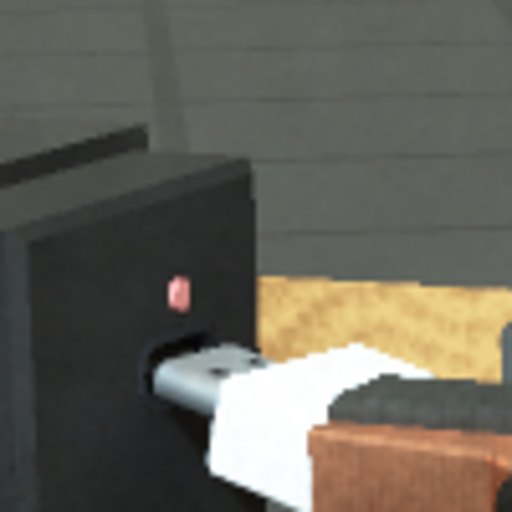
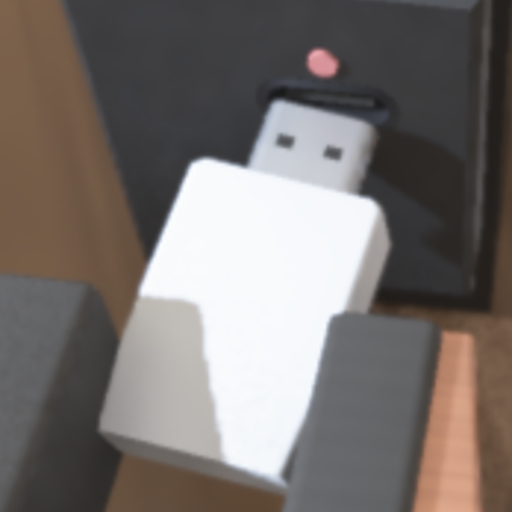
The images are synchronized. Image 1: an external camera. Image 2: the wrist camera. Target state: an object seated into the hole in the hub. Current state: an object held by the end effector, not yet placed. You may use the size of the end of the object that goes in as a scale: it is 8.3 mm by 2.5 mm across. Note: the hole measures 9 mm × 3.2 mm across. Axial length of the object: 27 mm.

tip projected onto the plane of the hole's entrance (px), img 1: (180, 368)
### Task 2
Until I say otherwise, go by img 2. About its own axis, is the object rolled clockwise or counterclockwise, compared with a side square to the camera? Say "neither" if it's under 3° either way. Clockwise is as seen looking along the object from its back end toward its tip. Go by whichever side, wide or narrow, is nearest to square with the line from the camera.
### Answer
counterclockwise
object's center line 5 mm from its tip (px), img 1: (255, 395)
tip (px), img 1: (193, 369)
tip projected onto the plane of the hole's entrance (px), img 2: (328, 108)
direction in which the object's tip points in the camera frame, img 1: [-0.82, -0.33, 0.47]
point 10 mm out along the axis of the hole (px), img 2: (304, 208)
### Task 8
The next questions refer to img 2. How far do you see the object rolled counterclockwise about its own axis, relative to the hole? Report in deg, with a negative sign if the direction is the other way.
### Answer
+0.8
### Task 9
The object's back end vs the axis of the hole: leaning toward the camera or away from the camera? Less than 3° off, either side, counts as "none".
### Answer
away
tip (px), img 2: (326, 118)
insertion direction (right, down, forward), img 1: [-0.92, -0.07, 0.38]
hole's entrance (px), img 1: (179, 364)
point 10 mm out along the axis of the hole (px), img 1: (322, 374)
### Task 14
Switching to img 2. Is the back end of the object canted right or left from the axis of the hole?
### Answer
left
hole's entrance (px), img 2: (327, 106)
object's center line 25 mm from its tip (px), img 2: (210, 429)
